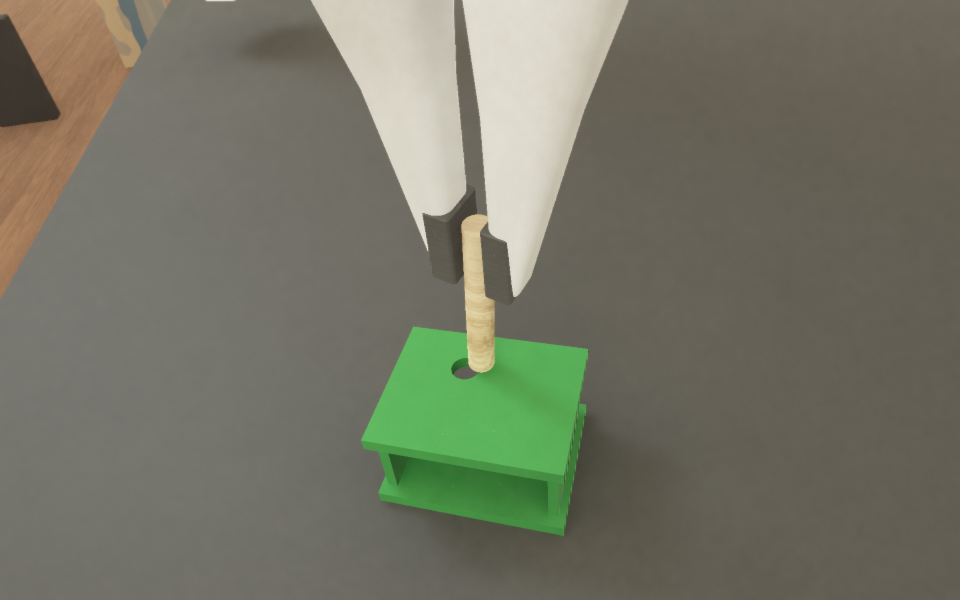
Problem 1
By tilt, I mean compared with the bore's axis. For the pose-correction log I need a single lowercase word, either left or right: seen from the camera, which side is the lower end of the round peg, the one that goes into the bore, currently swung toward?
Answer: left
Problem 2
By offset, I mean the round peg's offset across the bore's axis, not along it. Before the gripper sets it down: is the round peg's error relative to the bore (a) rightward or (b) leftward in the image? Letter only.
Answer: a
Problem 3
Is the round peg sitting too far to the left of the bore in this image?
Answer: No
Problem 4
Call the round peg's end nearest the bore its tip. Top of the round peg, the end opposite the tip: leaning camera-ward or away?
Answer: Camera-ward
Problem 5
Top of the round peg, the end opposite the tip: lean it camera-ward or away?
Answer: Away
